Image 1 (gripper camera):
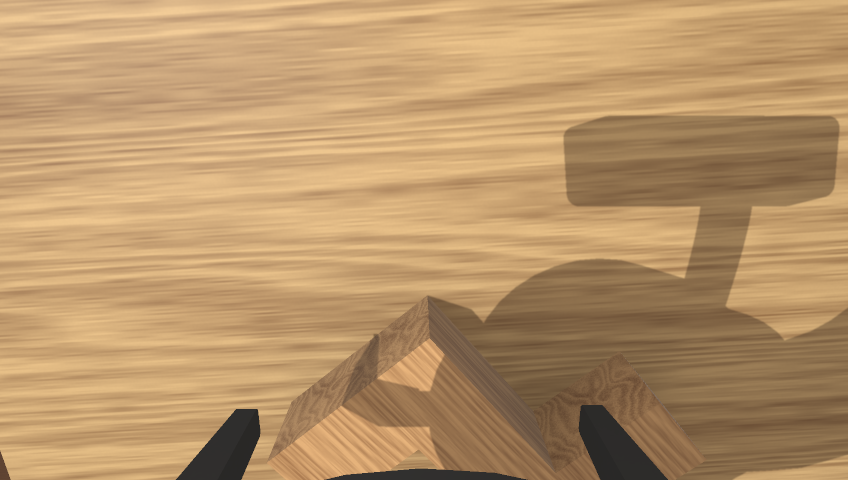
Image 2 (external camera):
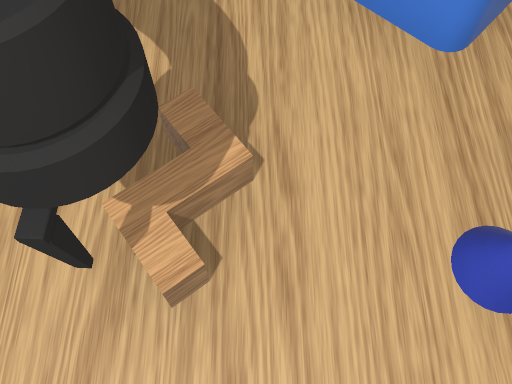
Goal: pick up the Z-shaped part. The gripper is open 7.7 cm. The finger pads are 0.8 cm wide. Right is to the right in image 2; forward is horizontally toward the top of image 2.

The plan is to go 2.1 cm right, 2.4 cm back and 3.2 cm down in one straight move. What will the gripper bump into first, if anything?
The Z-shaped part
